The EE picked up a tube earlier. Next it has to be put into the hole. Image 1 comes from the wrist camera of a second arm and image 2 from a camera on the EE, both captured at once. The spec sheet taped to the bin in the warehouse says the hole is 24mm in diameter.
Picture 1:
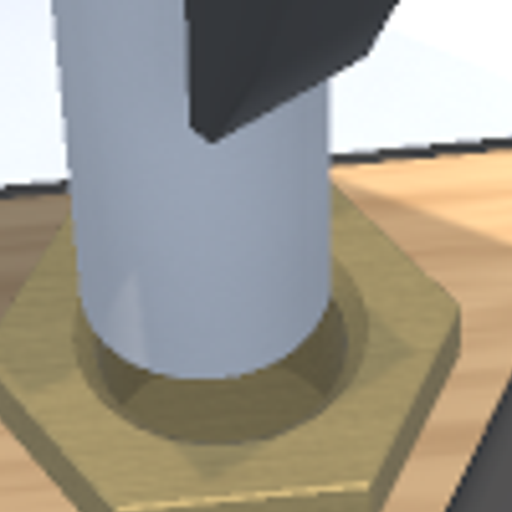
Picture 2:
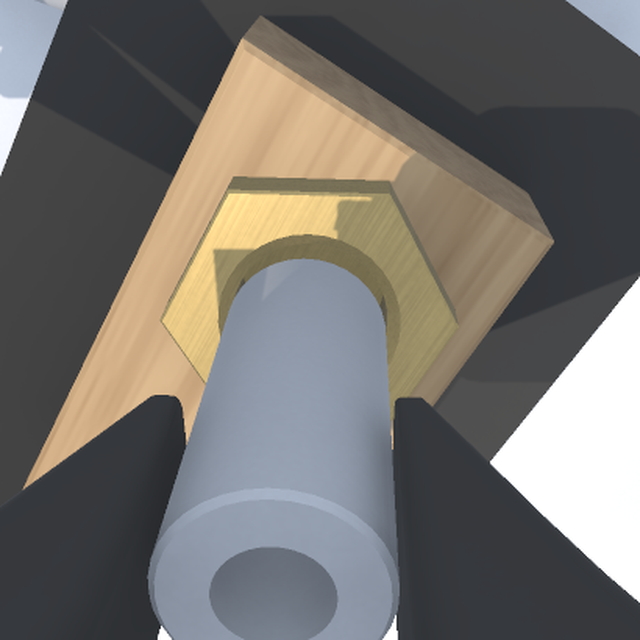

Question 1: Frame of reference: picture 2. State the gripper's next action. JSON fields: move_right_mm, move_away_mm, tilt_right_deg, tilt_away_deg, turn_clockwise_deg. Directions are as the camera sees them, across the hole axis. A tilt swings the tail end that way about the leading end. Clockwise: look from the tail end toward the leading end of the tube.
{"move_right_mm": 0.3, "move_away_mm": 1.5, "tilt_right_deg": 0, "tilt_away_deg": 0, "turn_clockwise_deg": 0}
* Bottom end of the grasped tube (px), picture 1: (205, 281)
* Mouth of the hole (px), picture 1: (220, 327)
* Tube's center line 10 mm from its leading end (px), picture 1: (201, 208)
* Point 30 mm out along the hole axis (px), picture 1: (210, 106)
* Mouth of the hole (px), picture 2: (309, 324)
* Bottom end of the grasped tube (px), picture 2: (306, 336)
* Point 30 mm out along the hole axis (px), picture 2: (298, 418)
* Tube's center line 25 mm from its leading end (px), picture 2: (295, 419)
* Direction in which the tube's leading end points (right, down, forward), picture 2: [0.00, -0.55, 0.83]
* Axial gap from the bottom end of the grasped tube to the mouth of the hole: 7.9 mm
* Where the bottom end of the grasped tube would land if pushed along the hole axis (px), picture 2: (308, 315)
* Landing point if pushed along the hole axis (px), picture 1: (208, 335)
